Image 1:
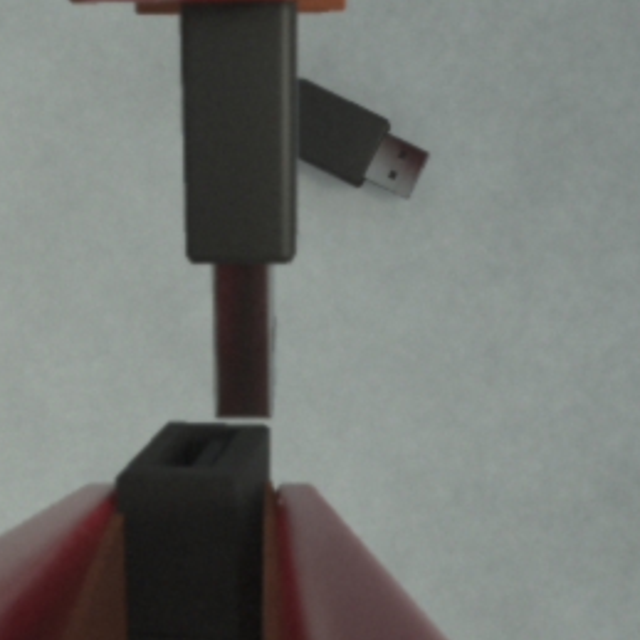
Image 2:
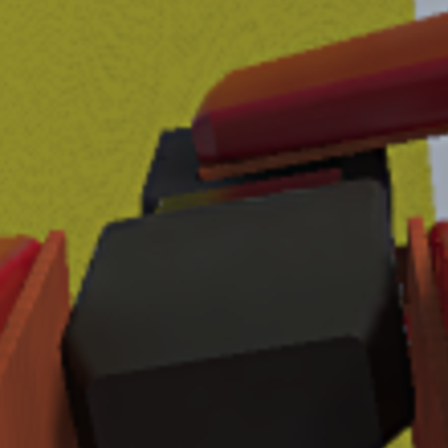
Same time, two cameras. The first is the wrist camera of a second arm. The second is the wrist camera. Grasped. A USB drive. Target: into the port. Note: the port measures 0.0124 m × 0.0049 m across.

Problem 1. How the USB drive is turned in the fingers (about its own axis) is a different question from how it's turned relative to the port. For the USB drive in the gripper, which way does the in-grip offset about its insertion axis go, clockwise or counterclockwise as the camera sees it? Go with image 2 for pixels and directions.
counterclockwise
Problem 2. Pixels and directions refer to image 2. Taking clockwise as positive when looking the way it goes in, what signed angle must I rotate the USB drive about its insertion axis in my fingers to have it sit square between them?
7.5°
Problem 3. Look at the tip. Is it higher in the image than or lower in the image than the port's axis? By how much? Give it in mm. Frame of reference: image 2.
Higher, 4 mm
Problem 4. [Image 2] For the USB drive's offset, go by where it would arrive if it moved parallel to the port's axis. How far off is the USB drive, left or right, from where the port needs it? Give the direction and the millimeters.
1 mm left
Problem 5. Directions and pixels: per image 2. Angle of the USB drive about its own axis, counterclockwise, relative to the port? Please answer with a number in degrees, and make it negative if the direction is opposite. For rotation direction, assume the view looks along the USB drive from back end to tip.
7.5
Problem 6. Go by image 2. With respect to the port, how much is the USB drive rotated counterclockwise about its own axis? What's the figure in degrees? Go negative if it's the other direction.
7.5
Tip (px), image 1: (246, 402)
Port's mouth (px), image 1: (197, 446)
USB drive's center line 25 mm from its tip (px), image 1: (243, 74)
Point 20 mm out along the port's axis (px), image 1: (191, 193)
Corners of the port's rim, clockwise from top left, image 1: (184, 426), (240, 428), (212, 468), (149, 465)
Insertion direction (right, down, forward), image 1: [0.01, 0.95, 0.31]
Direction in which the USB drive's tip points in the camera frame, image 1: [0.01, 0.95, 0.31]
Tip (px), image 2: (256, 216)
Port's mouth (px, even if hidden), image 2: (269, 262)
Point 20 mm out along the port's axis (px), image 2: (263, 348)
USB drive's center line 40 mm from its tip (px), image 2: (236, 409)
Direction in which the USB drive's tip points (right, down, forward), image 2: [-0.02, -0.31, 0.95]
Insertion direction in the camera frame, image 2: [-0.02, -0.31, 0.95]
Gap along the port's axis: 4 mm
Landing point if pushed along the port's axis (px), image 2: (257, 203)
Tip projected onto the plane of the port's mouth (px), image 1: (247, 446)
